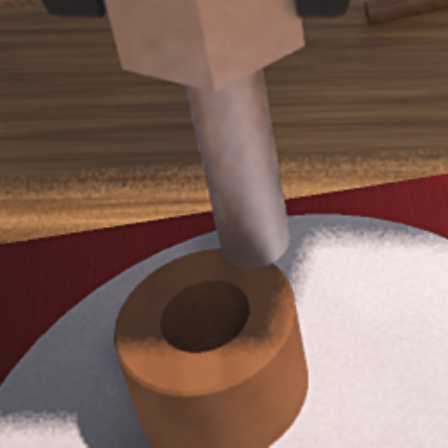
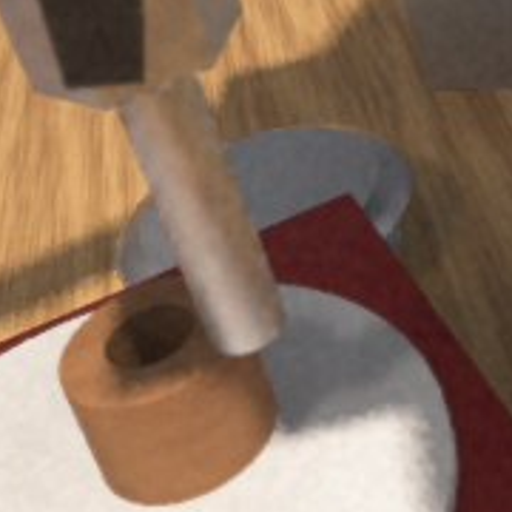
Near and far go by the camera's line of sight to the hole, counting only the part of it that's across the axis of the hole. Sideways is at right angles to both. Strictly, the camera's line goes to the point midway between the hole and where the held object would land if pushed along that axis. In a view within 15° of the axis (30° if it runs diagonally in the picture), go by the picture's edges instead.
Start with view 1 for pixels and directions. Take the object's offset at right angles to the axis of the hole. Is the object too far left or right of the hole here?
right

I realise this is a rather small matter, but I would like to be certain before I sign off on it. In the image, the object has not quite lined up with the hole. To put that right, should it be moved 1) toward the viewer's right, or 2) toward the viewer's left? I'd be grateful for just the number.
2

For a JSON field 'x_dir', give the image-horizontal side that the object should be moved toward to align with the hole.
left

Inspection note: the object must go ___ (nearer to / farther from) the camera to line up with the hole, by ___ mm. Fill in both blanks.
Nearer to, 9 mm

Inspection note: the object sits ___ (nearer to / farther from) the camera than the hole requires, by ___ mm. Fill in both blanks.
Farther from, 9 mm
